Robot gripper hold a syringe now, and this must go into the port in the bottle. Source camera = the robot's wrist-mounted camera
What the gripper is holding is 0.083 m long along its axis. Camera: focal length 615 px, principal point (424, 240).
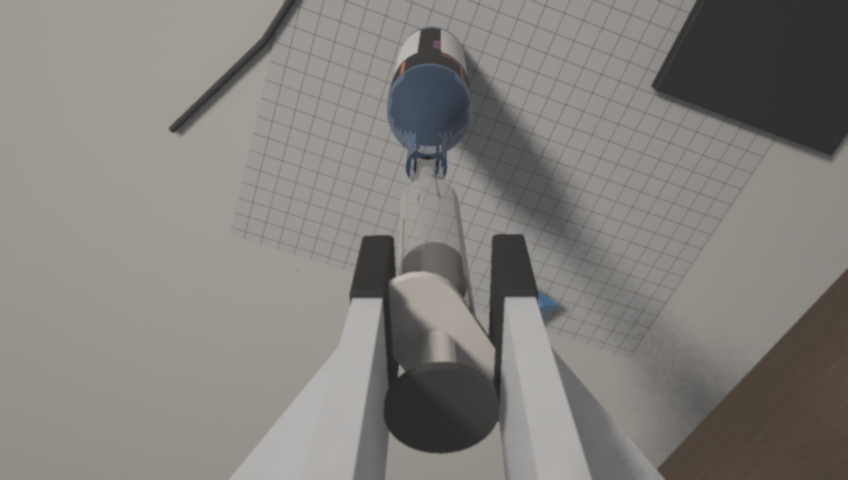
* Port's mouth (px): (426, 168)
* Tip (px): (427, 174)
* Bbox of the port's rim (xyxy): [413, 156, 439, 180]
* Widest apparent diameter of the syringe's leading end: 17 px
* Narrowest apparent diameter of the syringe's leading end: 16 px
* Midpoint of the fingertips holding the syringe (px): (443, 297)
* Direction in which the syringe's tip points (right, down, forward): [-0.02, -0.50, 0.87]
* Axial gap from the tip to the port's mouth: 1.1 mm
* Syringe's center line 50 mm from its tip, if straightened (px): (422, 278)
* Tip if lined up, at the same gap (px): (426, 169)
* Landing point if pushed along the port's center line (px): (427, 172)
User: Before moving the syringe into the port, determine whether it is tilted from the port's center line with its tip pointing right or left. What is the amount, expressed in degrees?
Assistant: Left, 2°
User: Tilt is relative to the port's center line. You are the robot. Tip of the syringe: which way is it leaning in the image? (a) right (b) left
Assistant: b
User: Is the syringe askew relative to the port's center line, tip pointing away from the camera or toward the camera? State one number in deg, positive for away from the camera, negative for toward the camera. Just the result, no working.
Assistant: -1
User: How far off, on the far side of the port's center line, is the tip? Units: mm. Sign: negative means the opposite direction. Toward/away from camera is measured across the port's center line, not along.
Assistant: 1.2
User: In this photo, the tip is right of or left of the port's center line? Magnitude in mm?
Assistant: Right, 0.4 mm
